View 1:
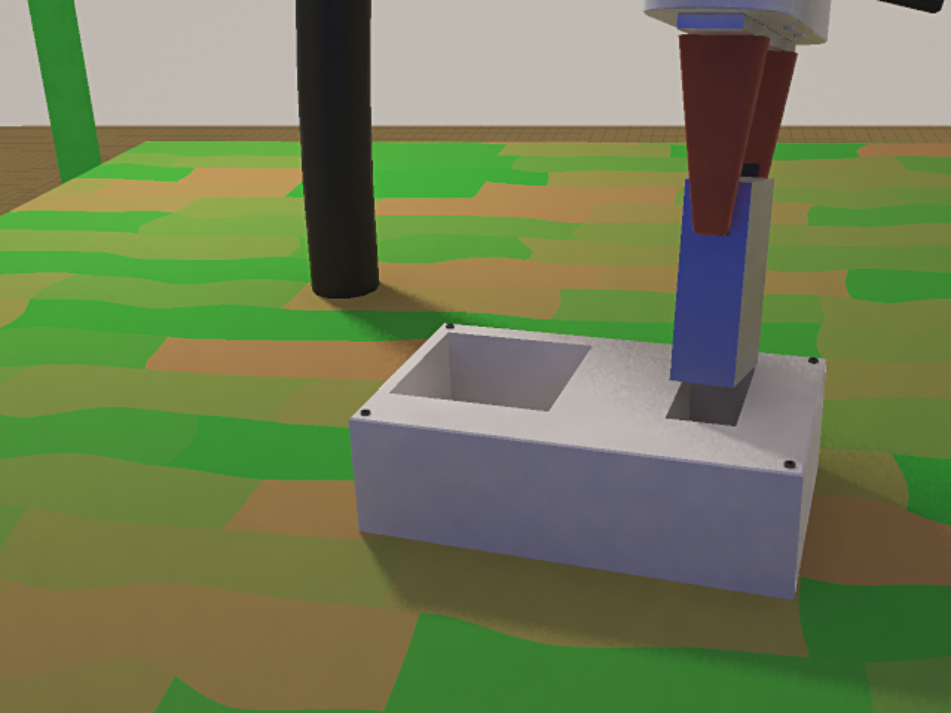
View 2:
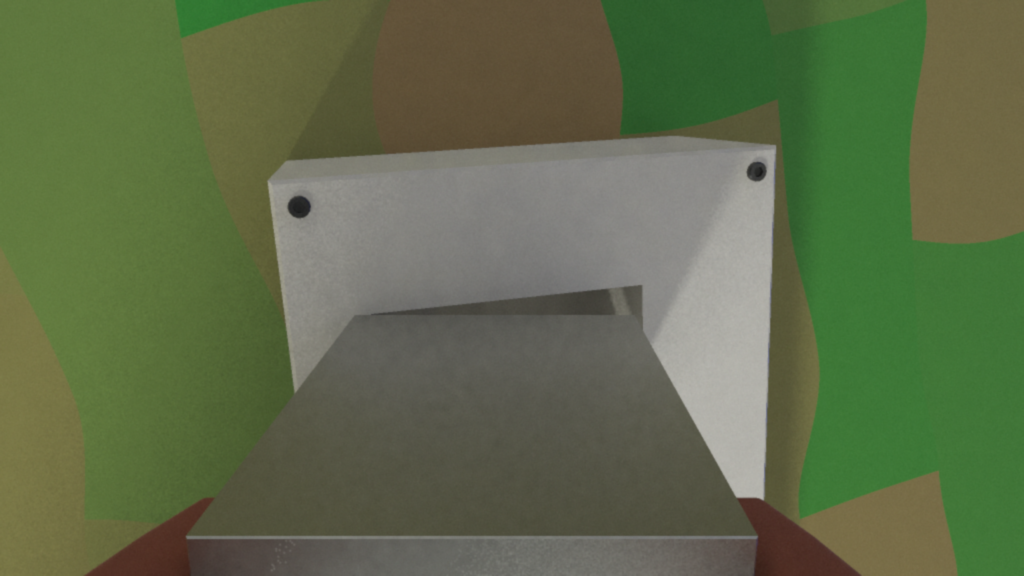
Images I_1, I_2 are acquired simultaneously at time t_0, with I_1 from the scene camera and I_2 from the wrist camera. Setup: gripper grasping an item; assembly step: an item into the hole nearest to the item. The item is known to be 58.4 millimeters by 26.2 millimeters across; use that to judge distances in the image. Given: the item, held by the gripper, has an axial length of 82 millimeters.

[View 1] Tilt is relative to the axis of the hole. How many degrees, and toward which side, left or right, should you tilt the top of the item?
2 degrees, left
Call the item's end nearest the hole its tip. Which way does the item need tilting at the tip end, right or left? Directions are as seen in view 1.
Right
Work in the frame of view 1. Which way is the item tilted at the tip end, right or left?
Left
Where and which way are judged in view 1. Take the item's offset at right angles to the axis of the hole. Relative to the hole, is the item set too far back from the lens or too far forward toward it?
Too far back from the lens, 5.9 mm.
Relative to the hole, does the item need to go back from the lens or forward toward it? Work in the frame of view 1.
Forward toward the lens, 5.9 mm.
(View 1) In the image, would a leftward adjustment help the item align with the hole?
Yes
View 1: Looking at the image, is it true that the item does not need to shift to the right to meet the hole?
Yes
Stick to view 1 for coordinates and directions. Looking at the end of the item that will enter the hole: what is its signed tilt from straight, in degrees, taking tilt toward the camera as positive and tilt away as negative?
13°
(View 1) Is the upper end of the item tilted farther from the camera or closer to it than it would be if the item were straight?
farther
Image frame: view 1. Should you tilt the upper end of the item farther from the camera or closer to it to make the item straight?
closer
